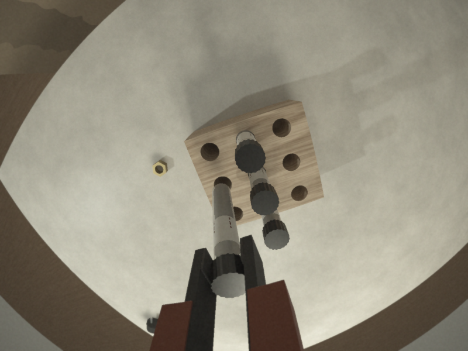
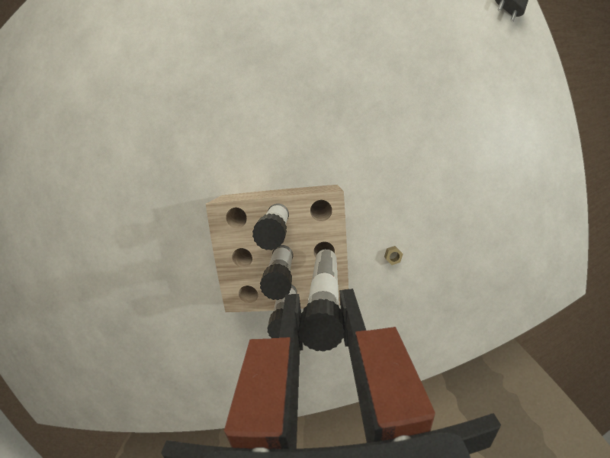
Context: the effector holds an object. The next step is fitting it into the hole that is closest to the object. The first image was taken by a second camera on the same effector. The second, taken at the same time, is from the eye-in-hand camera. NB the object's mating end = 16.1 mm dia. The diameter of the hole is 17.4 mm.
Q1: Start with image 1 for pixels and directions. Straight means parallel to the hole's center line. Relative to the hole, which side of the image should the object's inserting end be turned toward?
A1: Right
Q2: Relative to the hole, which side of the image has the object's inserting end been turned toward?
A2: Left
